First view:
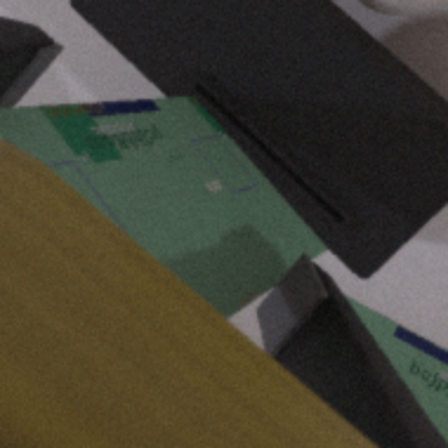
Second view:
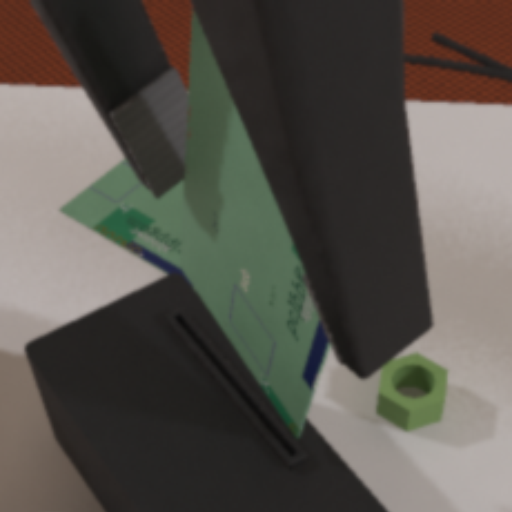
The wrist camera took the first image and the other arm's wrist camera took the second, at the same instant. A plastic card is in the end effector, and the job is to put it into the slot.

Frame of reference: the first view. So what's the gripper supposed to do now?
Swing the plastic card's rear end 11° right and 9° toward the bottom of the picture, pivoting on its leading end. Move the plastic card 1.1 mm right and 2.6 mm toward the top of the picture. Then push it straight in.
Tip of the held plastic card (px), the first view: [256, 169]
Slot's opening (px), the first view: [267, 151]
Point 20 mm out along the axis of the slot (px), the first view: [252, 172]
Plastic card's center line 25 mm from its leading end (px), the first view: [217, 181]
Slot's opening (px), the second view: [232, 381]
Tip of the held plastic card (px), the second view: [238, 349]
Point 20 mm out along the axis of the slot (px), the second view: [228, 325]
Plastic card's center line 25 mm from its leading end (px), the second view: [247, 293]
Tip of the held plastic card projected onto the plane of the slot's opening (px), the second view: [240, 374]
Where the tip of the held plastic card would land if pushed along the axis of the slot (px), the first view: [263, 160]

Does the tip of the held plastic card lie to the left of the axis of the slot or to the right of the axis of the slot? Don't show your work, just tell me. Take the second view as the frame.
Right

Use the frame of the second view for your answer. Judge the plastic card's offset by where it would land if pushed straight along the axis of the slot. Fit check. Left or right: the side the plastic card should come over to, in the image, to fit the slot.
Left
